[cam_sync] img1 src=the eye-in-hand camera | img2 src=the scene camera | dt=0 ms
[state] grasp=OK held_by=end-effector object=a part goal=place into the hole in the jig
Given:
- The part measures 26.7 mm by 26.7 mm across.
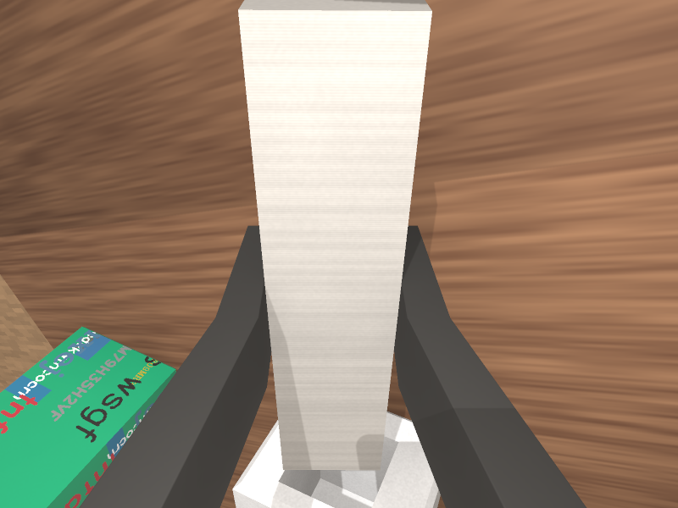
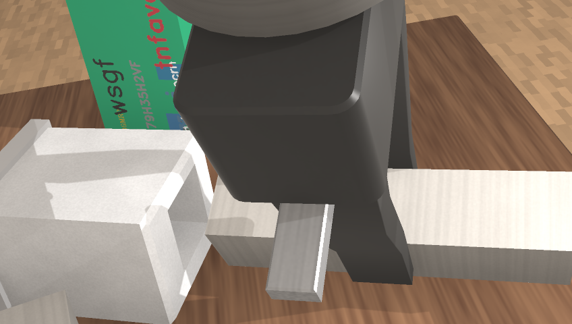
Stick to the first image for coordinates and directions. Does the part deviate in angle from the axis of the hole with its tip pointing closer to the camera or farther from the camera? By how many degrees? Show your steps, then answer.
Tip at [331, 427]
50 mm back along its center line: [332, 302]
If it were straight, that would be at [333, 299]
The difference has a component of 3.0 px closer to the camera
At about 2.81 px/mm, that's 3.0 / 2.81 = 1.1 mm
Its back end leans asin(1.1 / 50) = 1° that way, so its tip points farther from the camera
=> Farther, 1°
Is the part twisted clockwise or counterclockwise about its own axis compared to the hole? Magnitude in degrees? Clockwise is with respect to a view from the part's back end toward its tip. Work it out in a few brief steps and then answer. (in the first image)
Across its tip, its midline runs from [286, 427] to [376, 427]
Matched to the hole, that would run from [291, 410] to [373, 444]
So it's rolled about 25° counterclockwise
=> Counterclockwise, 25°
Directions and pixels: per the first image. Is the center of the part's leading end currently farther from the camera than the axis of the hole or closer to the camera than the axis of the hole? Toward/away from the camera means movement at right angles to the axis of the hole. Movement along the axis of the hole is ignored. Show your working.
The first image: tip at [331, 427], hole at [340, 461]
The second image: tip at [224, 216], hole at [189, 217]
Let g be the gap along the axis, d the offset away from the first image's camera, and s the offset to the right in the first image
s ≈ -2.9 mm
In the first image it looks 9.1 mm out along the axis: 0.53 g + 0.85 d + 0.01 s = 9.1
In the second image it looks 12.3 mm out along the axis: 0.92 g + 0.34 d - 0.17 s = 12.3
Solving: g = 11.5 mm, d = 3.6 mm
=> Farther
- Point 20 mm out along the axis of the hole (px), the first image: [341, 420]
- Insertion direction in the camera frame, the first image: [-0.01, 0.81, 0.59]
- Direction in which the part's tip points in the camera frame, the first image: [-0.01, 0.80, 0.60]
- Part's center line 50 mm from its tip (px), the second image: [362, 221]
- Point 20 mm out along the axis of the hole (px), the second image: [242, 220]
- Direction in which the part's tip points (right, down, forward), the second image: [-0.96, -0.02, 0.28]
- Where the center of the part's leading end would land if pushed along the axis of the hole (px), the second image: [194, 214]
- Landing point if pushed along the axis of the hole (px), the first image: [331, 450]
